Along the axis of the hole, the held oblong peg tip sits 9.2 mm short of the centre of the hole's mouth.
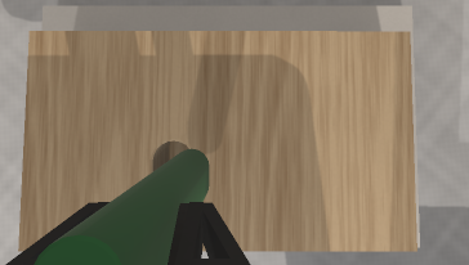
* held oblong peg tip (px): [191, 176]
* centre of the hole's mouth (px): [172, 170]
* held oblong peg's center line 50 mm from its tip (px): [149, 225]
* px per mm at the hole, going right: 4.4
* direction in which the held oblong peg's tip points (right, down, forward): [0.00, 0.19, 0.98]
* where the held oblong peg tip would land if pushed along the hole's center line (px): [195, 168]
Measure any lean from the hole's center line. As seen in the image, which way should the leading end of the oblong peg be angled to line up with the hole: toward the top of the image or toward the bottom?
top
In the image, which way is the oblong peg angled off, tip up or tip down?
Tip down
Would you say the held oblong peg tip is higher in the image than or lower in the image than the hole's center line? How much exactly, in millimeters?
0 mm
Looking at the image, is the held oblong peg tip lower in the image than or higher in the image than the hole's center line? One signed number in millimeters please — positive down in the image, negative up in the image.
0
